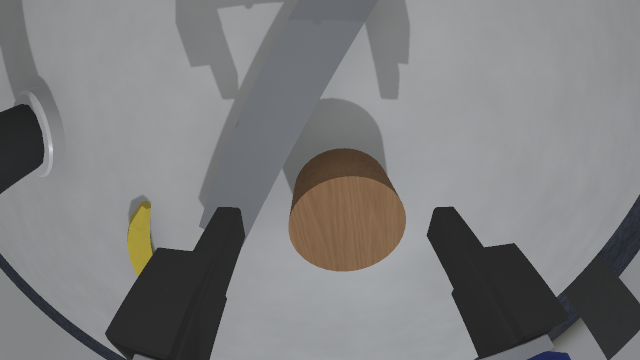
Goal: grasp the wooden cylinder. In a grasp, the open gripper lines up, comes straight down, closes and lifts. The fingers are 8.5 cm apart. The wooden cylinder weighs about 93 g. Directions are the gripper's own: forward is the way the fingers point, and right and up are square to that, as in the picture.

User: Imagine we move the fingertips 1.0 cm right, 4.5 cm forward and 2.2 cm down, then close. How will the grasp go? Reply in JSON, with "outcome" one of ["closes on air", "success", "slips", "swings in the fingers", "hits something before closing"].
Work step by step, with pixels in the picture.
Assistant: Open fingertips: [280, 209] and [410, 208]
Their height above the table: 2.2 cm
Way in: clear.
The fingers overlap it by 2.0 cm from their tips.
Width at the pads: 6.7 cm
Once gripped, the pads press on it head-on.
Weight: about 93 g
Center of mass: [344, 210], 0.2 cm horizontally from the middle of where it's gripped
The pads can hold that.
Answer: {"outcome": "success"}
